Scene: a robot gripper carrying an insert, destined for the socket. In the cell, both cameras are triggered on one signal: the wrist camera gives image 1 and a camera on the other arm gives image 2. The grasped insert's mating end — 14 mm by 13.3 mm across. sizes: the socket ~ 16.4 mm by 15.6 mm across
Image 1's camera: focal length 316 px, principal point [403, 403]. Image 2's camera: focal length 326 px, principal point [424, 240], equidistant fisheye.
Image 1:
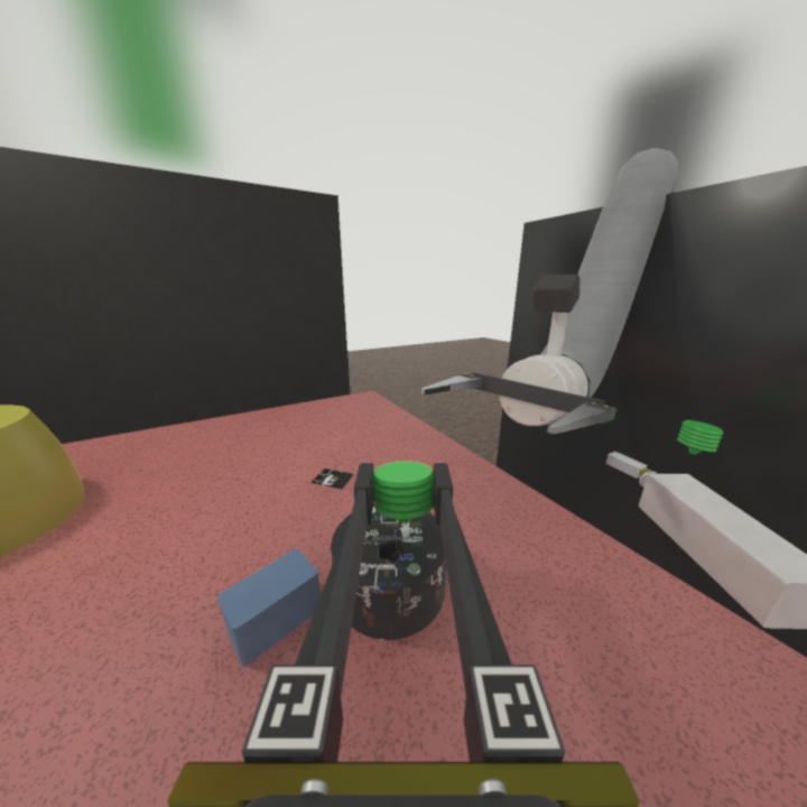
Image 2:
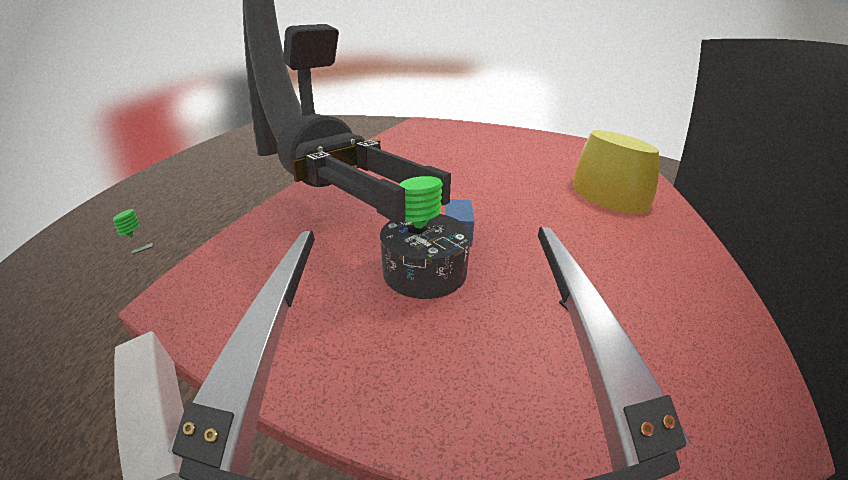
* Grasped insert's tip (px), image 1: [404, 520]
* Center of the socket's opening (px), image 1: [390, 550]
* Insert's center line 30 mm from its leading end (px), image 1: [403, 475]
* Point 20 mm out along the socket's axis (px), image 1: [390, 520]
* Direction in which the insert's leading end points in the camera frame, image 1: [0.04, 0.94, 0.35]
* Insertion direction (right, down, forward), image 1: [0.00, 0.94, 0.35]
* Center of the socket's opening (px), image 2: [416, 228]
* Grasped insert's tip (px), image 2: [419, 226]
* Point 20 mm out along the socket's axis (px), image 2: [416, 204]
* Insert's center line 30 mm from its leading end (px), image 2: [420, 186]
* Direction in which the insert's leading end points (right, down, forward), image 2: [-0.04, 0.86, 0.51]
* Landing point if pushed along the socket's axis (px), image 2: [419, 238]
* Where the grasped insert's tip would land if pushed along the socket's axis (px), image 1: [404, 534]

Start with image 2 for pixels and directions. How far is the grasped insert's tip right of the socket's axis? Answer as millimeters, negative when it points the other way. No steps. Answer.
1.9

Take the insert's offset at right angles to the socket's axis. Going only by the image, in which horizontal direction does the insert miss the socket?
Rightward

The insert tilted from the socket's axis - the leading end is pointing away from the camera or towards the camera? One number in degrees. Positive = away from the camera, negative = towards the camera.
-1

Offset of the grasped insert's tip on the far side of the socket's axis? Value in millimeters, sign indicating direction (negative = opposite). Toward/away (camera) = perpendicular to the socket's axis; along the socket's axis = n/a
-14.3

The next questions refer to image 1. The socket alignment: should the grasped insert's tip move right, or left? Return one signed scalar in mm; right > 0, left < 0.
-8.2

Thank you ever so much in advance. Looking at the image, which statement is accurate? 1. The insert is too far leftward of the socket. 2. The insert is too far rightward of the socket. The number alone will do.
2
